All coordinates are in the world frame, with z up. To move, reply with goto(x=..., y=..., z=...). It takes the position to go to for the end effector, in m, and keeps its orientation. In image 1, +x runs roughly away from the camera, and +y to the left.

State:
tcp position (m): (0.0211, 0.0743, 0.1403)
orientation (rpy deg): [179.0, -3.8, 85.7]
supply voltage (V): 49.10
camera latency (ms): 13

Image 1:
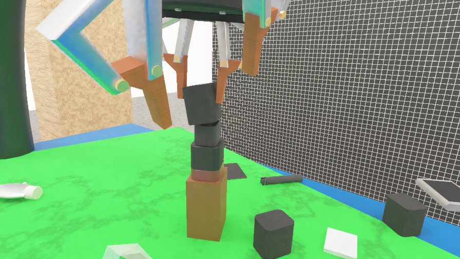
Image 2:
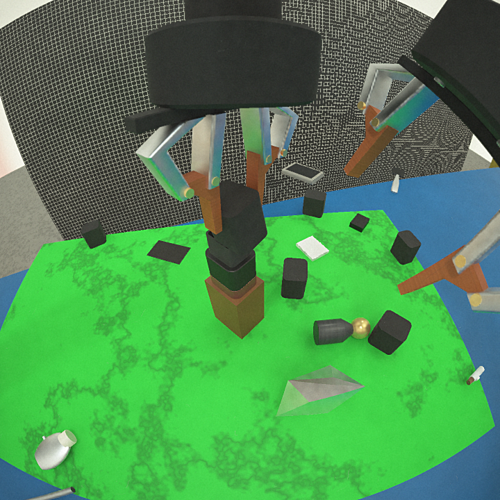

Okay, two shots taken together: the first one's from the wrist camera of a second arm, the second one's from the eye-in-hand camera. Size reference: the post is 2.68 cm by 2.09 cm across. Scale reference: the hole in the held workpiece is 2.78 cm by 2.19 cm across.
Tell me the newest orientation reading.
[179.0, -3.8, 85.7]

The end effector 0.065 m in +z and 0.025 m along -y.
goto(x=0.0211, y=0.0493, z=0.2053)
